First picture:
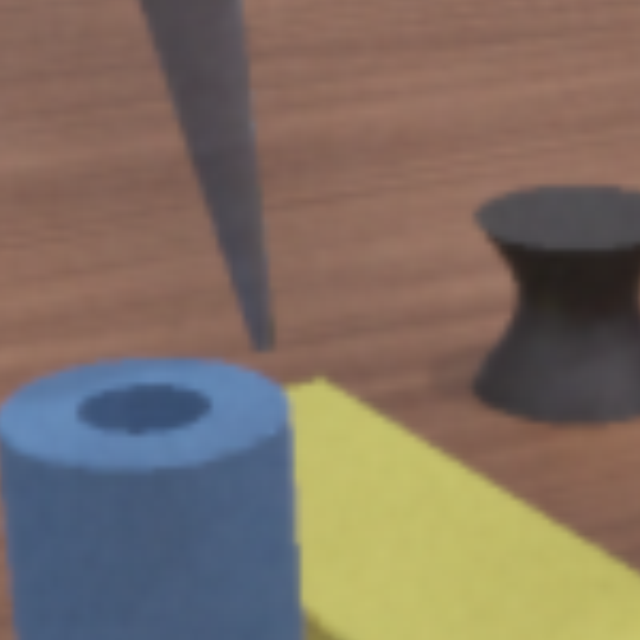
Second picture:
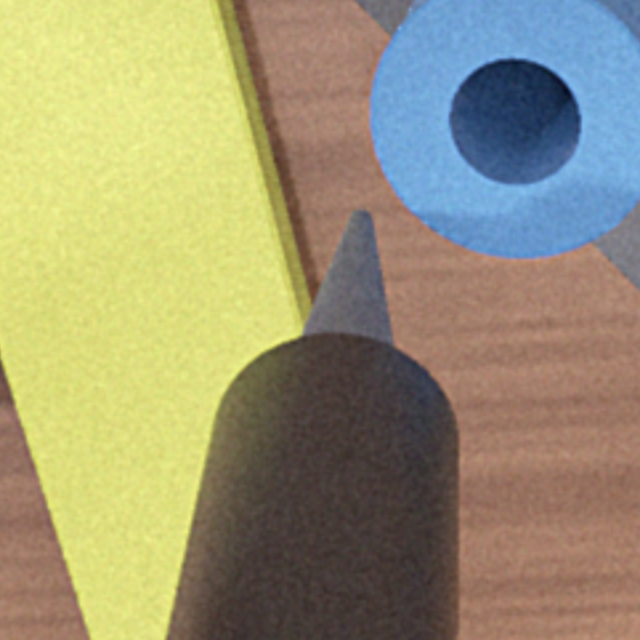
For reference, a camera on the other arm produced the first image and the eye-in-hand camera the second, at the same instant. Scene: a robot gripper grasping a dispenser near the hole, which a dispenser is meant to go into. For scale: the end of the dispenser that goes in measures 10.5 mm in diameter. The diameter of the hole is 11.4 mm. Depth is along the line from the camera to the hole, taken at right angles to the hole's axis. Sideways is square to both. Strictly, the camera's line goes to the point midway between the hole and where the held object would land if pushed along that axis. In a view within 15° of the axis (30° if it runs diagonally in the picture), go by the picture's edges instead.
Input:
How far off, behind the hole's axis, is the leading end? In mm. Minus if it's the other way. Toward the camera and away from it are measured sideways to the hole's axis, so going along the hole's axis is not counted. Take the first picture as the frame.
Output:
12.4
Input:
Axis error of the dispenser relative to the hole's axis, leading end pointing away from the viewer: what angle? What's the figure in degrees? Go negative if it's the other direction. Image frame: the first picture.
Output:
1.2
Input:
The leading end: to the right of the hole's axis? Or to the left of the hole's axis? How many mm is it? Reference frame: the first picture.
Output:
Right, 10.9 mm
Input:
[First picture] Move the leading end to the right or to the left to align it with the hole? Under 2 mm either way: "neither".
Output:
Left
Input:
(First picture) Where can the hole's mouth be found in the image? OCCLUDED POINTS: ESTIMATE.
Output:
(143, 408)
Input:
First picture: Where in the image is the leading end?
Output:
(264, 348)
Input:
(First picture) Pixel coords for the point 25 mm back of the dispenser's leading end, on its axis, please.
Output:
(209, 87)
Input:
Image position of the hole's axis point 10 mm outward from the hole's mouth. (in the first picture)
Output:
(135, 299)
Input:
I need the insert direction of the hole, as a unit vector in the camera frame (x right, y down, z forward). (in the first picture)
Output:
[-0.03, 0.91, 0.42]
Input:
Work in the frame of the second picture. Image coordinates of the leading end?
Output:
(361, 220)
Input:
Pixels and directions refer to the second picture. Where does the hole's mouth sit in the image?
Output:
(515, 122)
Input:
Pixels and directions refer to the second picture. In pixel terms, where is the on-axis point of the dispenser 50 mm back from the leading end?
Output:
(330, 494)
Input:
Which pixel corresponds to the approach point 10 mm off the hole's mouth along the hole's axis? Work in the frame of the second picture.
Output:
(500, 161)
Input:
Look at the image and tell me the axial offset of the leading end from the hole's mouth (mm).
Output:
0.3 mm
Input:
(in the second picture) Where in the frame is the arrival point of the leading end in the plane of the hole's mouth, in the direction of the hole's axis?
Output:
(361, 218)
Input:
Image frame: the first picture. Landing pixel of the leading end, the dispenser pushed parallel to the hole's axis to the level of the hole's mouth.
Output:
(265, 351)
